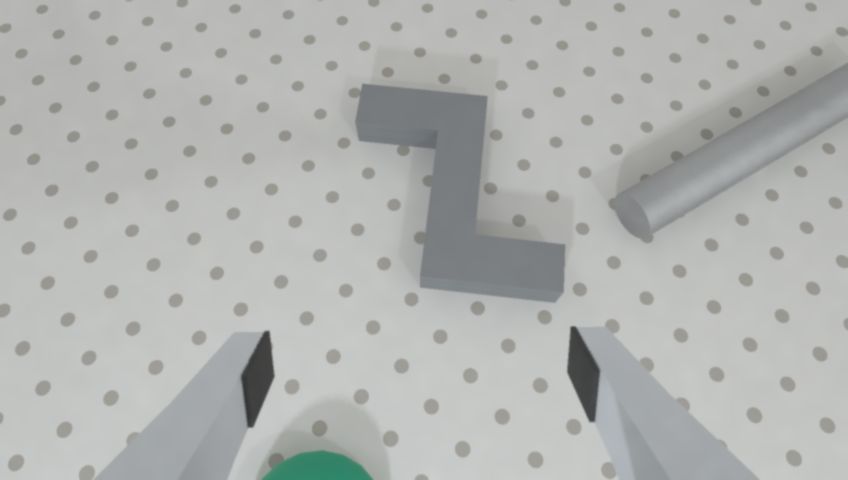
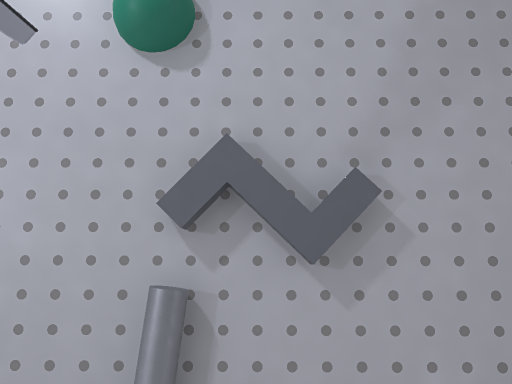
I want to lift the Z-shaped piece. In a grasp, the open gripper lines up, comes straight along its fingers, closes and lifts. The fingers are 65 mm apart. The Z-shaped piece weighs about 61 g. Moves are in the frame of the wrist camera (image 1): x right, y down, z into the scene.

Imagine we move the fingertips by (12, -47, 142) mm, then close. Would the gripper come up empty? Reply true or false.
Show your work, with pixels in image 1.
Open fingertips: (377, 191) and (518, 190)
Their height above the table: 13 mm
Way in: clear.
The fingers overlap it by 12 mm from their tips.
Width at the pads: 23 mm
Once gripped, the pads press on it about 5° from head-on.
Weight: about 61 g
Center of mass: (454, 189)
The pads can hold that.
Answer: false

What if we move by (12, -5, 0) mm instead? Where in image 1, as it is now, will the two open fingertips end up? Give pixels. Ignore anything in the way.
(326, 330) and (621, 325)

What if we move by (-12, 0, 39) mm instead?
(265, 326) and (491, 323)

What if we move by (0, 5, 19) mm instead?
(292, 359) and (549, 355)

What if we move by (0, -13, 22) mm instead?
(294, 285) and (547, 282)
